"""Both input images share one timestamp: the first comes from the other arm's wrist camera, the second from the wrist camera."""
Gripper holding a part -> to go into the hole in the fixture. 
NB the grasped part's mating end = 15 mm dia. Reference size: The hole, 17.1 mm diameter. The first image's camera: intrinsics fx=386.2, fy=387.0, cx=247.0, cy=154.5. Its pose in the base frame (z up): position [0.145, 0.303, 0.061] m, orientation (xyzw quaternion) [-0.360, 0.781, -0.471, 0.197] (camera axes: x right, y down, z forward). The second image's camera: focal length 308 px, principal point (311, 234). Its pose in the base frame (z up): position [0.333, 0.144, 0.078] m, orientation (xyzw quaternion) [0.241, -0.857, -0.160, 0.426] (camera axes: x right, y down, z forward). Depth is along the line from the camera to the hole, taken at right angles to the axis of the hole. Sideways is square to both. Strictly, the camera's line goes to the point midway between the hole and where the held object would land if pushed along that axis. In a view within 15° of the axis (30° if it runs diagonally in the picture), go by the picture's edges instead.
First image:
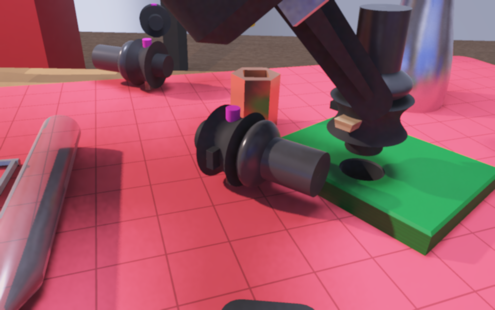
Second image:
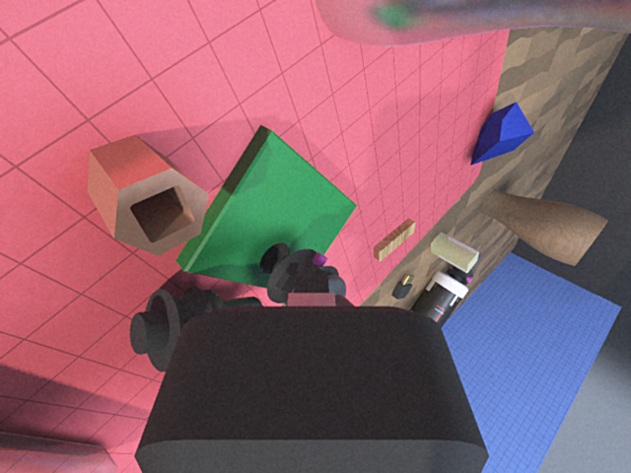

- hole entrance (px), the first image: (361, 168)
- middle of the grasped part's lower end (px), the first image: (363, 147)
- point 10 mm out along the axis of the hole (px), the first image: (366, 147)
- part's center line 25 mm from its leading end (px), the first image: (372, 88)
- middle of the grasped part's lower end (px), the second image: (284, 267)
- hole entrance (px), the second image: (275, 258)
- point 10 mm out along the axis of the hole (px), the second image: (287, 269)
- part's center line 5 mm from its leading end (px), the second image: (290, 272)
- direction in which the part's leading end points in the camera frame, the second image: [-0.63, -0.49, 0.60]
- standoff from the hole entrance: 9.1 mm
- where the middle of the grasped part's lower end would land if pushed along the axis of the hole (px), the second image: (273, 257)
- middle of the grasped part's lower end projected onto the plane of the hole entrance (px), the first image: (359, 167)

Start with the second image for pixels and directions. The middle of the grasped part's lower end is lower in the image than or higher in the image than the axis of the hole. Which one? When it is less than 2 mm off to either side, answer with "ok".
ok

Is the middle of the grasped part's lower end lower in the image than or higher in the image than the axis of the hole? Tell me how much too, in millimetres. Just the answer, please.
0.1 mm higher

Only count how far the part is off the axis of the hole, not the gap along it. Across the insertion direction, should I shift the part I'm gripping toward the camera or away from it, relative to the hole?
I should shift it away from the camera.

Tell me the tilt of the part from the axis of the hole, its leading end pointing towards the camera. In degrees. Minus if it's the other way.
-1

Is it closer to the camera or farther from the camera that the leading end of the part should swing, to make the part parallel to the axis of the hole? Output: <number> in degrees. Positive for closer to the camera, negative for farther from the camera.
1
